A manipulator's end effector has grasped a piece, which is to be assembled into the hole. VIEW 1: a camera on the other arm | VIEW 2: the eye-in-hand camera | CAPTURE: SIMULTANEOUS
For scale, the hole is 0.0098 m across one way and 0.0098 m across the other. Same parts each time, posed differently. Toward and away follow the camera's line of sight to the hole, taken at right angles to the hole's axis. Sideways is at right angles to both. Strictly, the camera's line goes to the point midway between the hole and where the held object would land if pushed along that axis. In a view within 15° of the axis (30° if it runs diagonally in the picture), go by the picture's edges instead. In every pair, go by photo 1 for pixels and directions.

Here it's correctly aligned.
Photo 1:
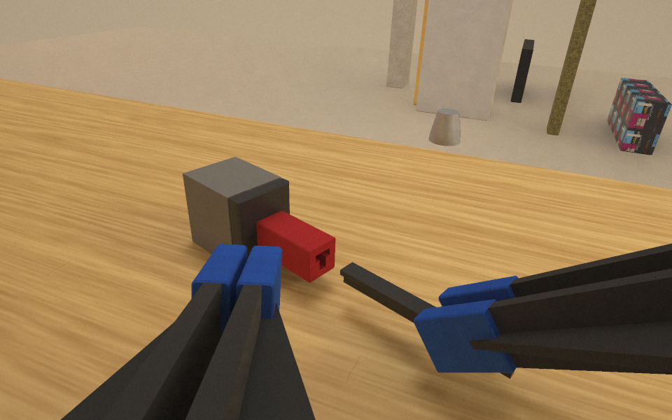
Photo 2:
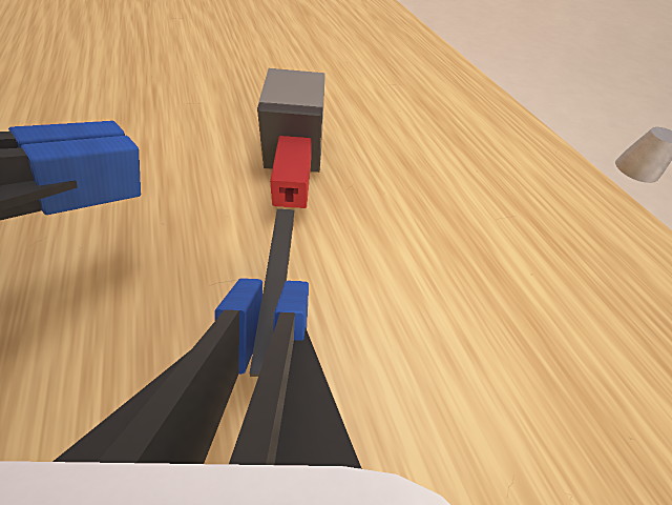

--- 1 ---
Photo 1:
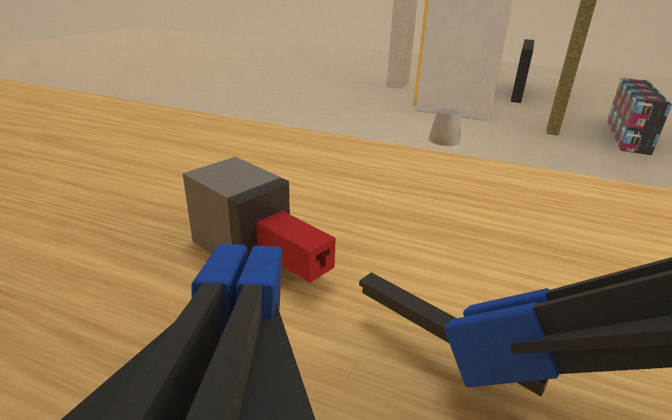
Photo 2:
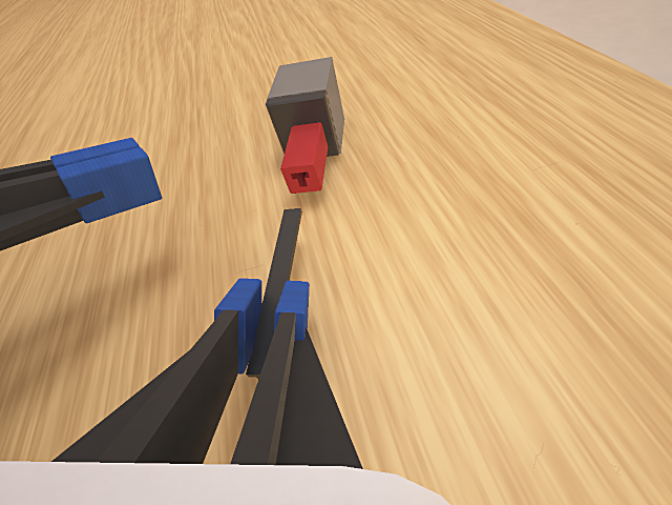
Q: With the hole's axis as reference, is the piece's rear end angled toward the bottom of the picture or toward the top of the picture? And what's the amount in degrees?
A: 0 degrees
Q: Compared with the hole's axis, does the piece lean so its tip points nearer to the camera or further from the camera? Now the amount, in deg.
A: 0 degrees
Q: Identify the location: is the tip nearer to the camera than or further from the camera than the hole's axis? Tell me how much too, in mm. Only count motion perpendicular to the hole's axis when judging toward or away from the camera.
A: further, 0.2 mm
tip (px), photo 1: [364, 283]
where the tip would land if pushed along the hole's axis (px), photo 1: [323, 260]
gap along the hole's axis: 26.1 mm

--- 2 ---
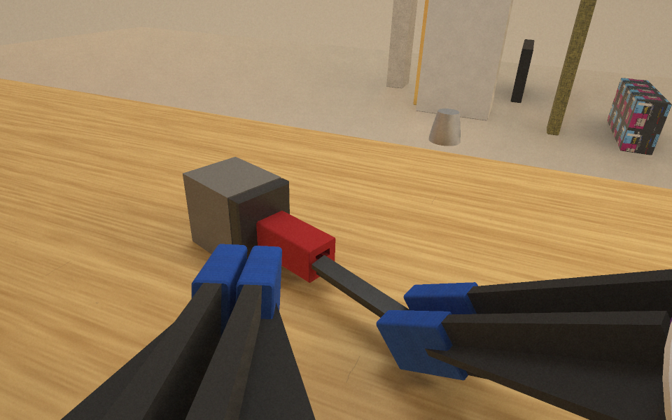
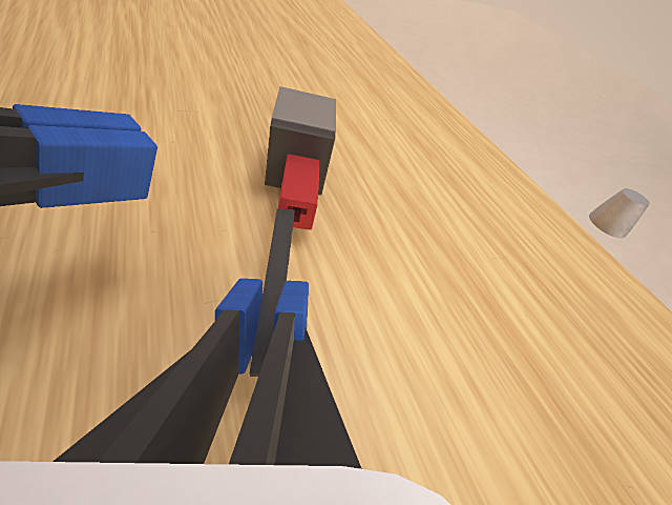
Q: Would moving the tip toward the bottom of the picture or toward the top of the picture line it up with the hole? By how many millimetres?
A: up, 3.5 mm
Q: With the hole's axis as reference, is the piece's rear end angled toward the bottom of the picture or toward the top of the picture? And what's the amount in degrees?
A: down, 3 degrees
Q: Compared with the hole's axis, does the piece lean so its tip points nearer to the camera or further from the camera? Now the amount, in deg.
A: nearer, 3 degrees
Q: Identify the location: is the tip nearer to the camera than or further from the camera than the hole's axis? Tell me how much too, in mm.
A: nearer, 3.5 mm
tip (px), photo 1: [318, 266]
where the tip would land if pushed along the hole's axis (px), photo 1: [315, 264]
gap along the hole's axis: 1.8 mm
